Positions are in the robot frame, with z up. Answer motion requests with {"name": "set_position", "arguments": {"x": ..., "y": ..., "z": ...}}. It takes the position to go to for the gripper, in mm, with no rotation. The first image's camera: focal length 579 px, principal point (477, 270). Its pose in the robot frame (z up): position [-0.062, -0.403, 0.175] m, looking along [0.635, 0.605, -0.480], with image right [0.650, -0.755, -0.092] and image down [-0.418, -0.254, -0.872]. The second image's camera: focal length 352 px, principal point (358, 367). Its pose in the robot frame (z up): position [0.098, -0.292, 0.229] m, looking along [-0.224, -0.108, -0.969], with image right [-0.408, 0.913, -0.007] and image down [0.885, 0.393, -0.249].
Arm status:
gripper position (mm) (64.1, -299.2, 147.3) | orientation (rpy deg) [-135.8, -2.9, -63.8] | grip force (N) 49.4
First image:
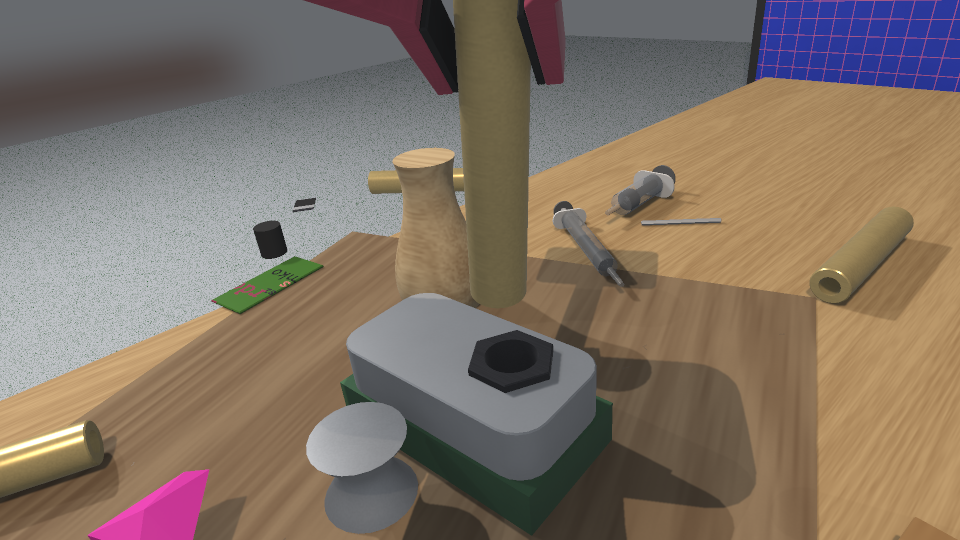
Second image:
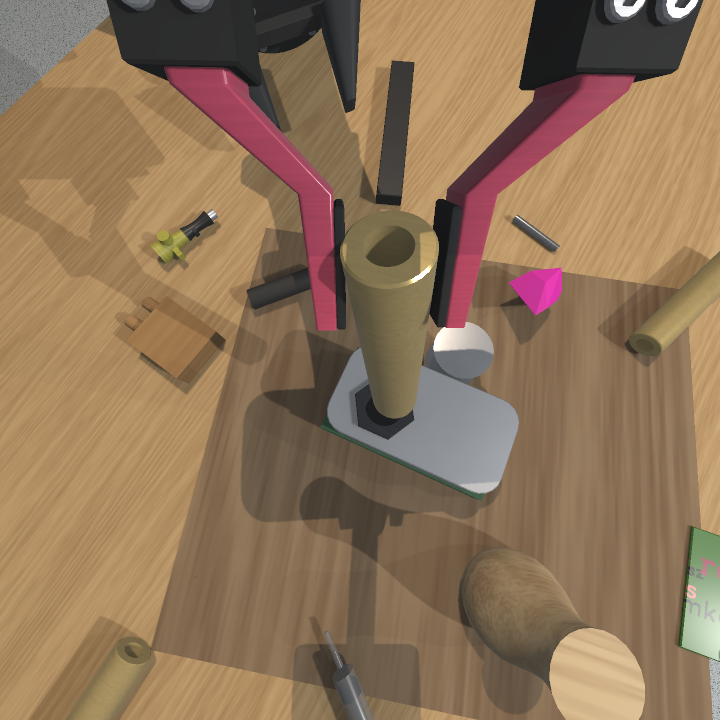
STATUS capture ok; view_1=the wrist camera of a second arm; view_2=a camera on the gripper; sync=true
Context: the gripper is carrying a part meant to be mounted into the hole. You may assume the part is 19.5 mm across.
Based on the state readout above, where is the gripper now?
(64.1, -299.2, 147.3)
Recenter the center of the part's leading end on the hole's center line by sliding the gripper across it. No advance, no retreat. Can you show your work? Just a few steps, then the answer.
Now at (64.1, -299.2, 147.3)
Move by (1.3, -2.3, 0.0)
x: 64.1 + 1.3 = 65.4
y: -299.2 - 2.3 = -301.5
z: 147.3 + 0.0 = 147.3
Final answer: {"name": "set_position", "arguments": {"x": 65.4, "y": -301.5, "z": 147.3}}
